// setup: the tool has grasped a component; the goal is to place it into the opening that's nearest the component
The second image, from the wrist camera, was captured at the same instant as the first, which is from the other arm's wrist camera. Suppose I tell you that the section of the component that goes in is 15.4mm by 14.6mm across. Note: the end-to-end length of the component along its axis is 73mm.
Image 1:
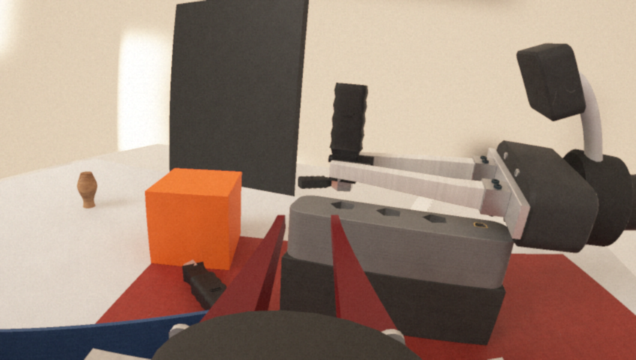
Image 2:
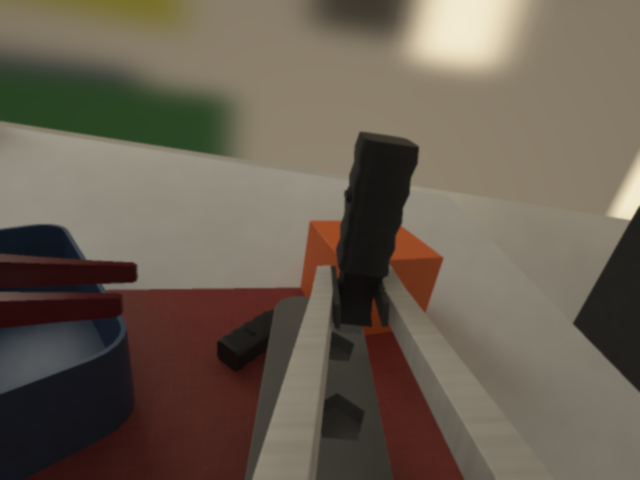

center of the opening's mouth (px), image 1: (343, 205)
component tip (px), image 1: (342, 188)
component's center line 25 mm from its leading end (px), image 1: (345, 154)
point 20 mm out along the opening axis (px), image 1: (346, 177)
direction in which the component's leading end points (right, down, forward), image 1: [-0.08, 0.97, 0.25]
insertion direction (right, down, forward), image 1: [-0.08, 0.97, 0.25]
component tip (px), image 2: (347, 323)
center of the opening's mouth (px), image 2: (333, 346)
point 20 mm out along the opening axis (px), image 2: (342, 306)
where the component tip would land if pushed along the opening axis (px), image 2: (342, 343)
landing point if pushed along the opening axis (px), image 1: (341, 203)
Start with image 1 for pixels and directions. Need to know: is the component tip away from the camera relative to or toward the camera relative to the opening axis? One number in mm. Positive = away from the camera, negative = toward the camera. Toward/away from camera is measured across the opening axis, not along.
4.2
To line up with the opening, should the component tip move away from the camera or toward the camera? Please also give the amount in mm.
toward, 4.2 mm
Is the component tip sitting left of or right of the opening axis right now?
left
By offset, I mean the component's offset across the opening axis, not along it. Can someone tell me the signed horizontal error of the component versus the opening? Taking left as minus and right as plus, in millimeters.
-1.7 mm
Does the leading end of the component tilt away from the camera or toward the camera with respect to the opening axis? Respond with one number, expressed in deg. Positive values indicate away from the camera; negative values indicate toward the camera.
0
